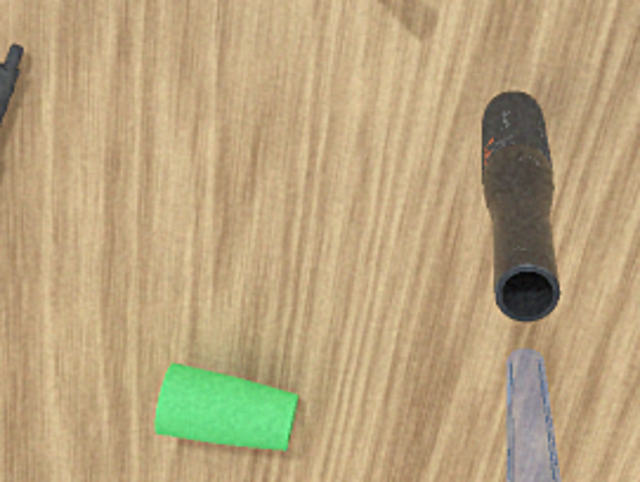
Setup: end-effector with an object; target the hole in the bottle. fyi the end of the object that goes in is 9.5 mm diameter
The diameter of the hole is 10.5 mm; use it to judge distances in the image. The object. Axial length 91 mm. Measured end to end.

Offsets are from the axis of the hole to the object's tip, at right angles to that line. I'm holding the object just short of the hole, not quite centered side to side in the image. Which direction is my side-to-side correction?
Rightward.

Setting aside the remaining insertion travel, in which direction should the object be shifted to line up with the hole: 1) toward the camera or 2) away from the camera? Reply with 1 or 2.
1

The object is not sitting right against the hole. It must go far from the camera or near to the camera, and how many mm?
Near to the camera, by 11.4 mm.

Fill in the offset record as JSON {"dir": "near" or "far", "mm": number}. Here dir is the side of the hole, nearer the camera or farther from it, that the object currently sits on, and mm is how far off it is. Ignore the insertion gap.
{"dir": "far", "mm": 11.4}
